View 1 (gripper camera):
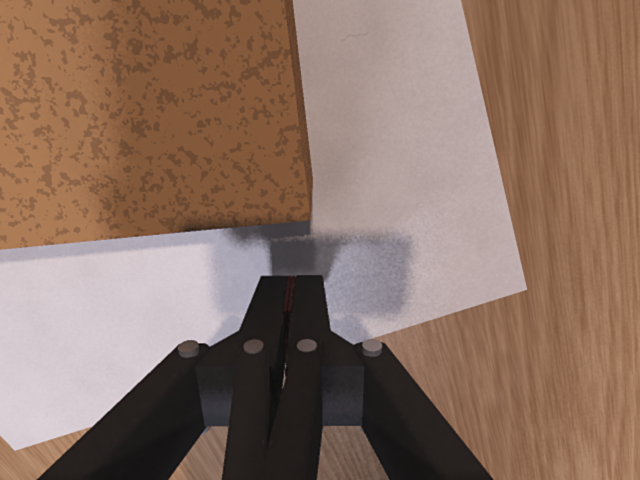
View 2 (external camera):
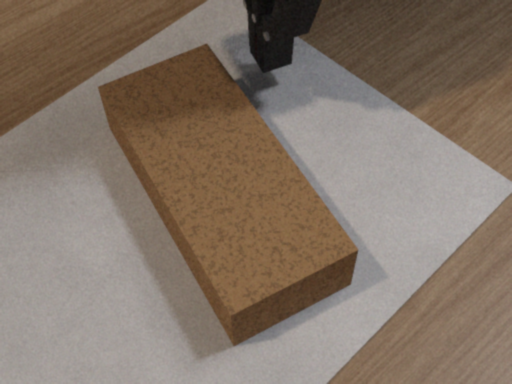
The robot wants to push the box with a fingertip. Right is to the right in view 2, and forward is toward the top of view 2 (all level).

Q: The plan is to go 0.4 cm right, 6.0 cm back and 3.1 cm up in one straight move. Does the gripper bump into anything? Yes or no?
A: No
